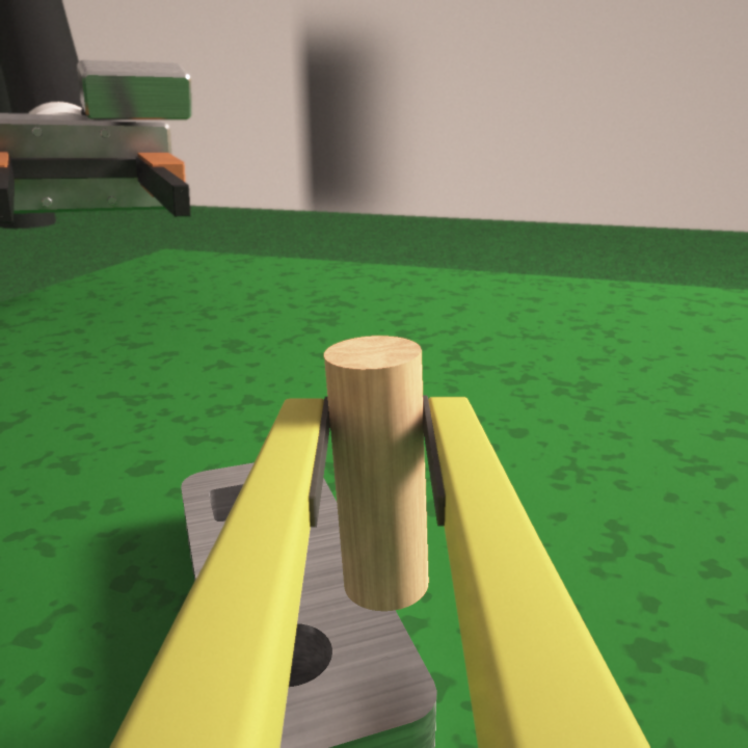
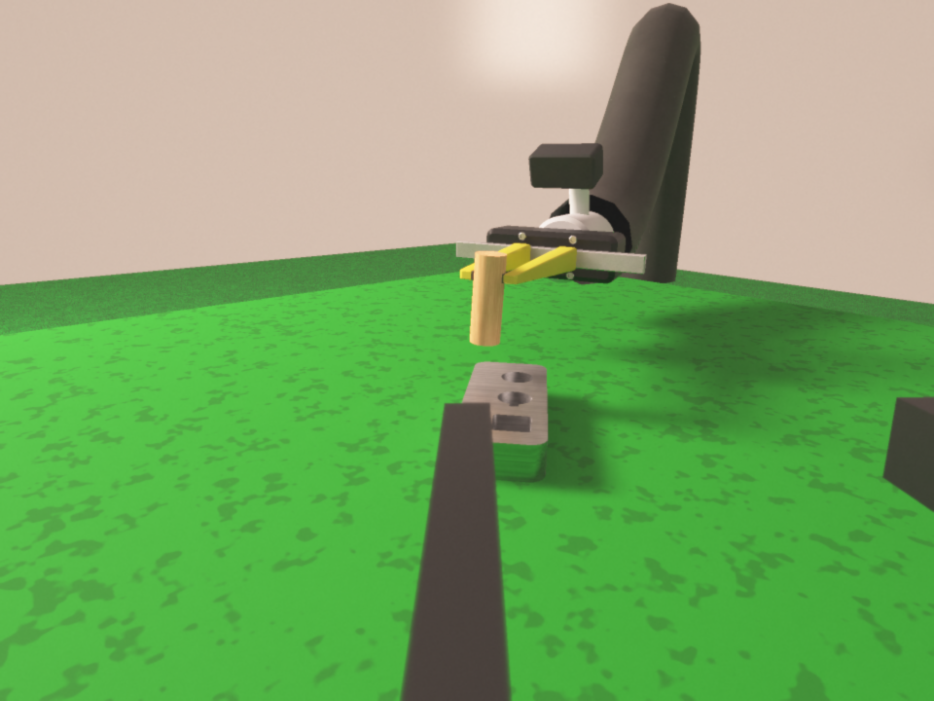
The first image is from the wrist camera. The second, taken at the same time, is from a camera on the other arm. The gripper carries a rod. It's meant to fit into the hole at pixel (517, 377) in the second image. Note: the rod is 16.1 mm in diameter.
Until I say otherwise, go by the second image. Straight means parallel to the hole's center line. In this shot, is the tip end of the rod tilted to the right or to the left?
It's tilted to the left.
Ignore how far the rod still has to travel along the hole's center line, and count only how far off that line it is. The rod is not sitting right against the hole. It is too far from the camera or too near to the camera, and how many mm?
Too far from the camera, by 6.9 mm.
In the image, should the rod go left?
No
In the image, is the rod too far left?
Yes
